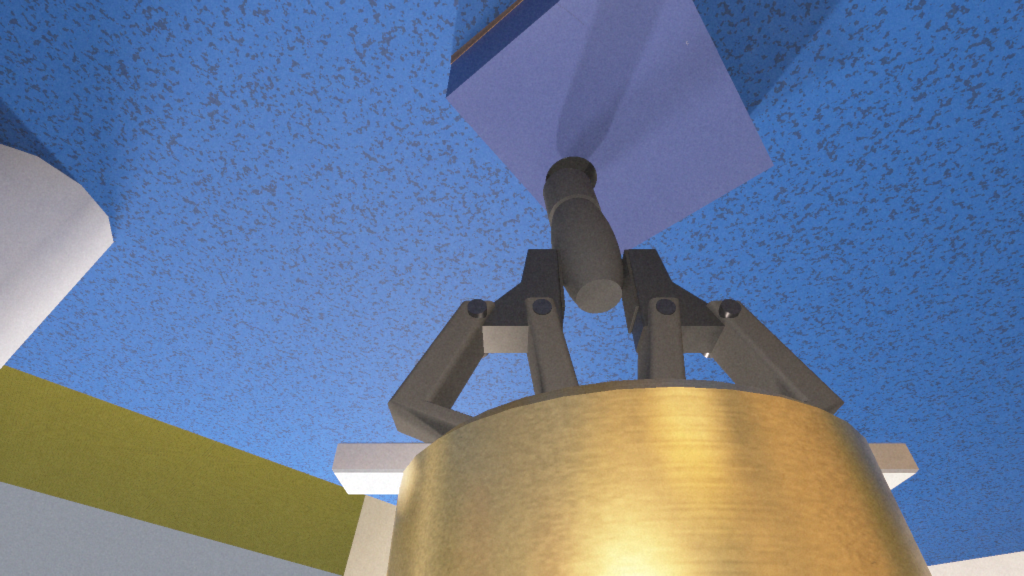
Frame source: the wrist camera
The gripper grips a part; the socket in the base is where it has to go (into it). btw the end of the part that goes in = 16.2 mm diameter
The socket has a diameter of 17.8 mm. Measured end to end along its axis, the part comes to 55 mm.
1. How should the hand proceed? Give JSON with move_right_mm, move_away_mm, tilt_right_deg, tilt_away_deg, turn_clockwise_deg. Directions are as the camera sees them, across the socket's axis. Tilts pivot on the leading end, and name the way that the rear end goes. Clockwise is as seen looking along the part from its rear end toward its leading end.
{"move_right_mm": 2.2, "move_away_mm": 2.0, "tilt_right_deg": -2, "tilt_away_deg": -1, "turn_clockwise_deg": 0}
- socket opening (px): (571, 180)
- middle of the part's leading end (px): (565, 185)
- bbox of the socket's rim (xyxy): [545, 156, 596, 202]
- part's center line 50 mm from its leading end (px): (595, 283)
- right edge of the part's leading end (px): (585, 180)
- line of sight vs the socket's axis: 31°
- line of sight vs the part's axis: 32°
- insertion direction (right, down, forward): [-0.03, -0.66, 0.75]
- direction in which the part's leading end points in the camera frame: [-0.08, -0.66, 0.75]
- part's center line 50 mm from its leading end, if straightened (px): (587, 283)
